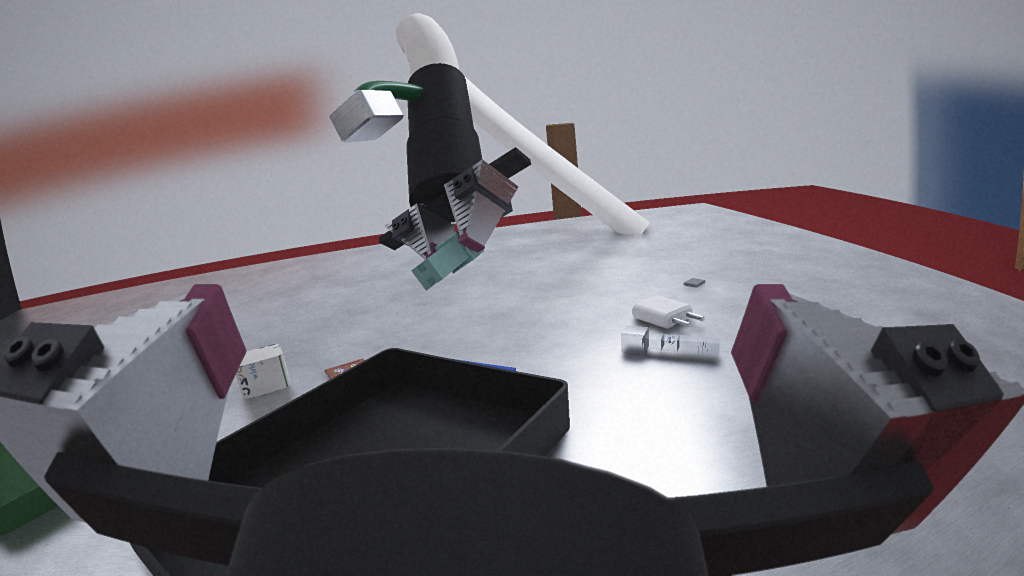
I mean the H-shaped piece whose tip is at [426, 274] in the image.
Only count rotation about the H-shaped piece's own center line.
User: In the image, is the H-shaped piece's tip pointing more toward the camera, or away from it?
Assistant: toward
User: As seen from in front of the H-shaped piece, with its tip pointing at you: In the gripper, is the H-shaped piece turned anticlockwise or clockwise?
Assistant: anticlockwise
